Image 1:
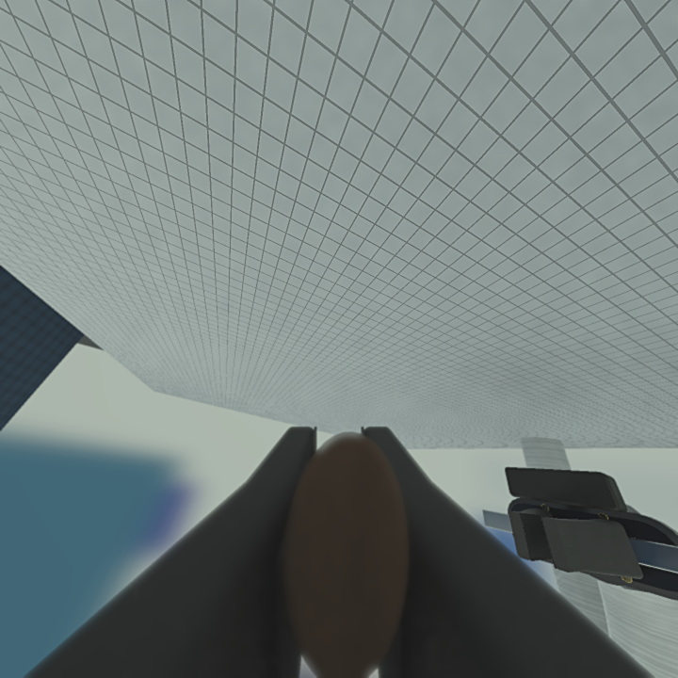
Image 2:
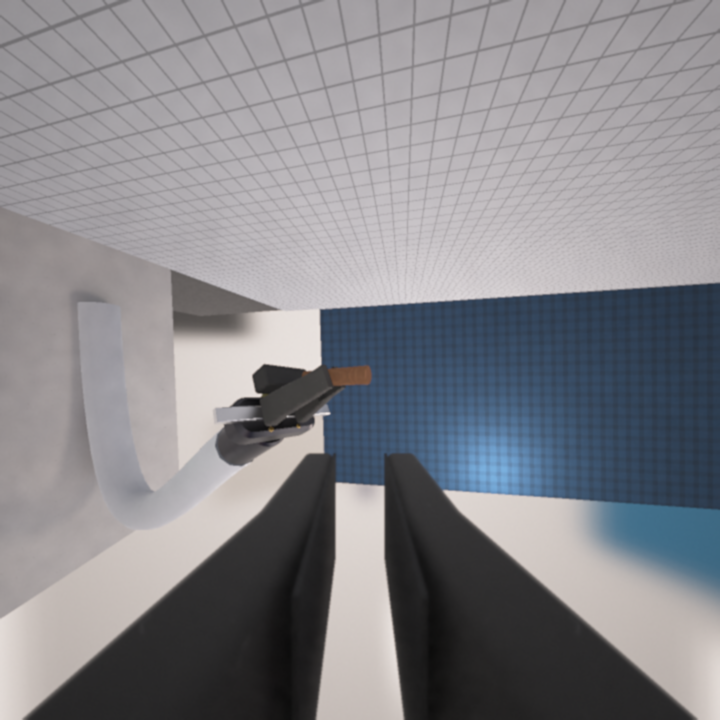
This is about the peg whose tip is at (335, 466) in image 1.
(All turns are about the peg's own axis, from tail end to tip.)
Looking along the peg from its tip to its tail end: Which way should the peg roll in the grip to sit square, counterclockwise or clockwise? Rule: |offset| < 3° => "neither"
clockwise
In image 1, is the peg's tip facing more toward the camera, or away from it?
away
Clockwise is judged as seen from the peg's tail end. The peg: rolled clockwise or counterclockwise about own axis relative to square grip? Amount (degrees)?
clockwise, 5°
